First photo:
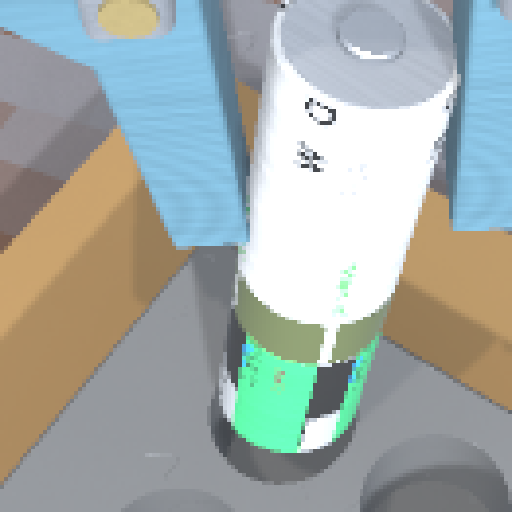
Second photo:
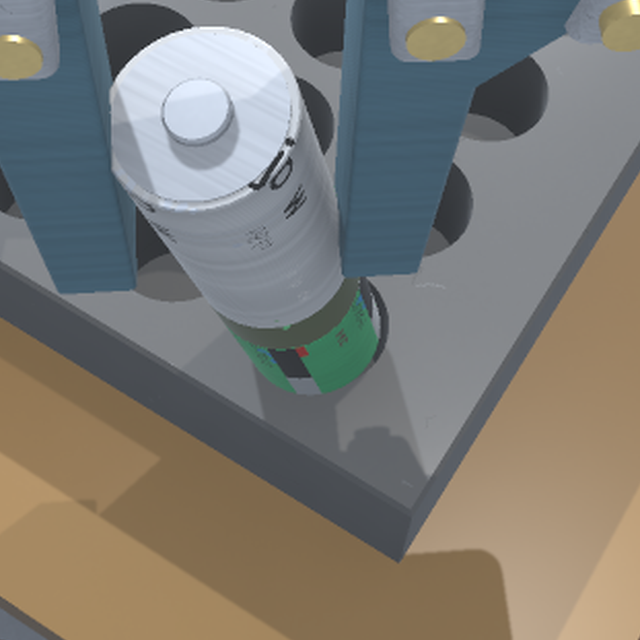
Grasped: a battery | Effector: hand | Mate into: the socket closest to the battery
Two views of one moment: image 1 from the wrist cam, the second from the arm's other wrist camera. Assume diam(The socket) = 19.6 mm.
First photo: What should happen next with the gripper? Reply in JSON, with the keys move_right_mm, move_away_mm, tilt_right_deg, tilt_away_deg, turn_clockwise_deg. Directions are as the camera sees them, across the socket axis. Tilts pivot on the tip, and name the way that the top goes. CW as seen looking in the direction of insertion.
{"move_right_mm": -1.2, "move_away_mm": -1.8, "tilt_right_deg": -12, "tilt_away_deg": -6, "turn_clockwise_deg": 0}
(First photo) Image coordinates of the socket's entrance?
(283, 412)
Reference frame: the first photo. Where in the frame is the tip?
(289, 391)
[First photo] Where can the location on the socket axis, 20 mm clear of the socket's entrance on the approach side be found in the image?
(271, 353)
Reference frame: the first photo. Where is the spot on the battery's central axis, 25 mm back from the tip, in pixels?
(313, 285)
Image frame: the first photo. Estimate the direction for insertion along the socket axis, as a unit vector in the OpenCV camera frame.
[-0.05, 0.47, 0.88]
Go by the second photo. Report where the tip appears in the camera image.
(313, 329)
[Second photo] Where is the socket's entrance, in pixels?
(318, 323)
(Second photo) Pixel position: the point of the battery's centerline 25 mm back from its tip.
(280, 267)
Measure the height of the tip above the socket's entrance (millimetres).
2.1
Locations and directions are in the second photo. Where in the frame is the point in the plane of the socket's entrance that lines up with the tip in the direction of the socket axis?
(312, 336)
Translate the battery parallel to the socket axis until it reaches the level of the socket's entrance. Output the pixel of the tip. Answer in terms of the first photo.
(290, 397)
